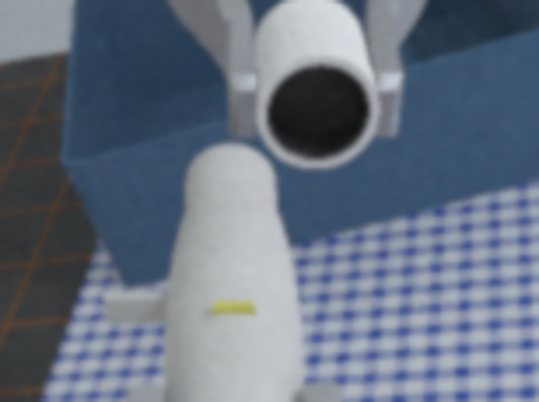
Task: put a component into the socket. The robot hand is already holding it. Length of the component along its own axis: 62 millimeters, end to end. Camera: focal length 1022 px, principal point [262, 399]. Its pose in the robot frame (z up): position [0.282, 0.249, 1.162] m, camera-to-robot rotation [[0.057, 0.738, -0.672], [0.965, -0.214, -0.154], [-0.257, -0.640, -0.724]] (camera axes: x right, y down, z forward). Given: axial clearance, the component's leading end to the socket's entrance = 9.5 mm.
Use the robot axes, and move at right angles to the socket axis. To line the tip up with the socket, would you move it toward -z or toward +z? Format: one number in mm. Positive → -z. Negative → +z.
-2.3

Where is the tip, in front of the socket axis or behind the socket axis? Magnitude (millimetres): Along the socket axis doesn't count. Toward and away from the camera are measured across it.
Behind, 5.0 mm

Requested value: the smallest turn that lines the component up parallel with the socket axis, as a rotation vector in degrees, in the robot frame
[0, 0, 0]

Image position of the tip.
[230, 182]

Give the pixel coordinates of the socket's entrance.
[318, 114]

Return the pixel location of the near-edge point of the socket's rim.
[315, 67]

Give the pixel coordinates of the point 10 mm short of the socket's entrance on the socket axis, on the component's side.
[323, 145]

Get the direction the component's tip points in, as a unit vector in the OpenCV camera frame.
[-0.03, -0.68, 0.74]

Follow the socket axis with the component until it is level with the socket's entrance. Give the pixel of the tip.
[230, 151]

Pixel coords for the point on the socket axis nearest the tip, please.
[323, 144]
